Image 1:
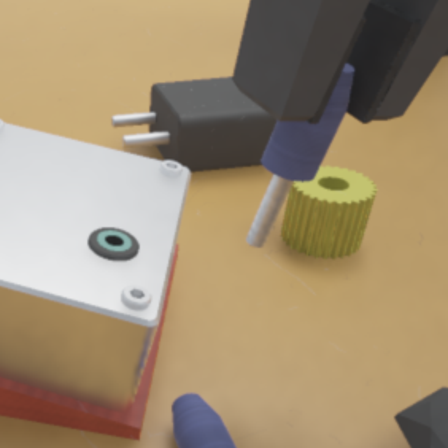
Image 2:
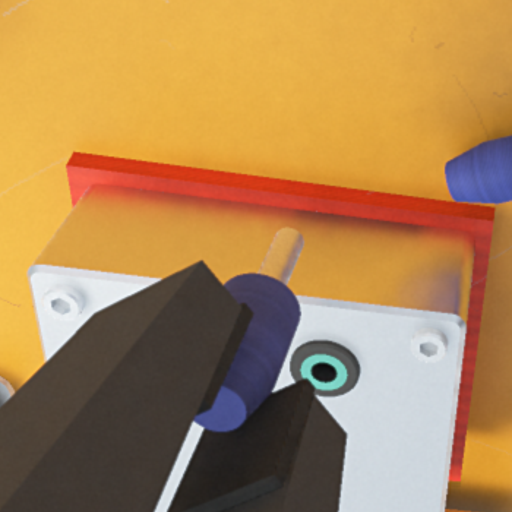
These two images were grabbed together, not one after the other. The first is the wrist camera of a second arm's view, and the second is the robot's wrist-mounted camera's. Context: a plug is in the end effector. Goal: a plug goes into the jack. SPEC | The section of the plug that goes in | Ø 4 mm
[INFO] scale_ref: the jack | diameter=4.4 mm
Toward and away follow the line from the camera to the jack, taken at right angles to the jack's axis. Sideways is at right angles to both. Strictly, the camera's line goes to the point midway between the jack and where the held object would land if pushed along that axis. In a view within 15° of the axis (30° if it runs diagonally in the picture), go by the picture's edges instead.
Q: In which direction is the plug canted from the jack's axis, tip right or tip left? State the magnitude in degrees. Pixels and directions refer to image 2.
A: Right, 1°

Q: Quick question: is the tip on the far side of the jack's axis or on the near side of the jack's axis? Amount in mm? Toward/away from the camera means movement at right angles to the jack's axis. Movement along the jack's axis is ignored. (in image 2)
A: Near side, 26.7 mm

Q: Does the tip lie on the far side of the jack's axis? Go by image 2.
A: No

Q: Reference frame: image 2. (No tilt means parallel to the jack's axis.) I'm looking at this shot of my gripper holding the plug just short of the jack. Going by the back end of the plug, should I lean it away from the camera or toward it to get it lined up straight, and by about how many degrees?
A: Away from the camera, 2°

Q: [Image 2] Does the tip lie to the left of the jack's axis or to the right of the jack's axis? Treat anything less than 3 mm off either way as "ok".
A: Left

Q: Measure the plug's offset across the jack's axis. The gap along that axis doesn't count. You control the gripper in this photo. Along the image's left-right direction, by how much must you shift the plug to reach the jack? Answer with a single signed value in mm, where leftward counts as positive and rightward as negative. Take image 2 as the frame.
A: -10.7 mm
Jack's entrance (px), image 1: (114, 240)
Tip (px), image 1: (254, 244)
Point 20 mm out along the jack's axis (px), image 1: (133, 157)
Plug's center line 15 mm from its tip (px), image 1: (282, 181)
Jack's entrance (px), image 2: (324, 372)
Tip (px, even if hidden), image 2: (290, 238)
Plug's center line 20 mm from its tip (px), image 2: (255, 317)
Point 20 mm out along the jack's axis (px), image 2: (300, 457)
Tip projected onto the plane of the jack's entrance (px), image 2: (298, 218)
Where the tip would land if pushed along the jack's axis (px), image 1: (246, 264)

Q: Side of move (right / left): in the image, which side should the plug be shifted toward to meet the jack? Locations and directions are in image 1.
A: Left
